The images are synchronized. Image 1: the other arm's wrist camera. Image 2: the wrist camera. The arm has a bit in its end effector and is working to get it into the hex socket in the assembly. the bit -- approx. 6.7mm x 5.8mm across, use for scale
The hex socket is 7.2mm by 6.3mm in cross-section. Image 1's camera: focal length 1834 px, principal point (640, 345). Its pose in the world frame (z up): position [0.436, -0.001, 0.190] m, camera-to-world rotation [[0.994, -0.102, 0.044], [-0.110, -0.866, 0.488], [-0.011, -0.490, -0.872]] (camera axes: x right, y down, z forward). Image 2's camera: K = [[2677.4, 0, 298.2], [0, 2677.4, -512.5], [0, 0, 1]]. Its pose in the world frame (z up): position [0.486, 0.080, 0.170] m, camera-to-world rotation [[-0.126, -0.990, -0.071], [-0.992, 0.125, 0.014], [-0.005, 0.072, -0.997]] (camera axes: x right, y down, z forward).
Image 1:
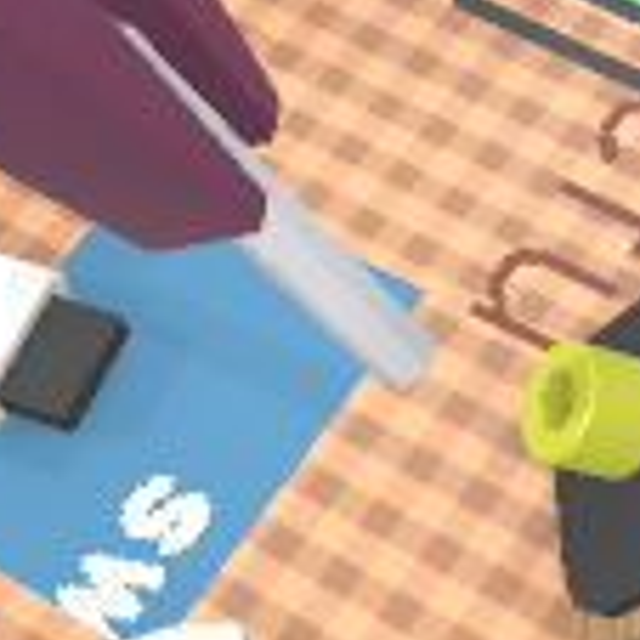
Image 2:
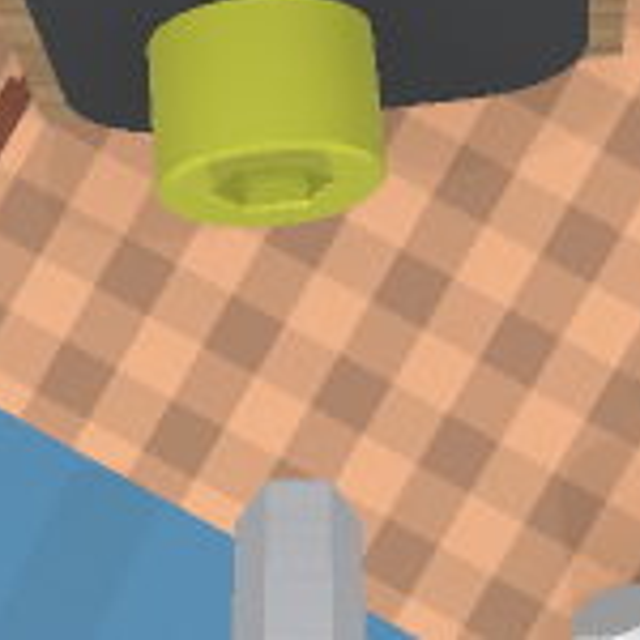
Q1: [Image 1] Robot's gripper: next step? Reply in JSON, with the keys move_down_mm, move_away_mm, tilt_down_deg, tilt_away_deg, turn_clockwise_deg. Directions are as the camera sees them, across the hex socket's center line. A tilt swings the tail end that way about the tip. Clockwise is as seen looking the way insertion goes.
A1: {"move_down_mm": 0.2, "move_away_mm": 0.0, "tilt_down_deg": 19, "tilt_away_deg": 26, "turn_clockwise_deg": -6}
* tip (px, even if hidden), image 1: (407, 361)
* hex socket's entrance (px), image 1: (555, 400)
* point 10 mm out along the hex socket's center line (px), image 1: (474, 380)
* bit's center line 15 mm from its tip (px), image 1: (333, 287)
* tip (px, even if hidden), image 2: (298, 516)
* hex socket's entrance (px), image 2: (272, 189)
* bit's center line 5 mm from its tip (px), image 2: (298, 589)
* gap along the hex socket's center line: 18 mm
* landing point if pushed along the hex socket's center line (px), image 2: (270, 189)
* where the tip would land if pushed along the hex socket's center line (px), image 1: (555, 399)
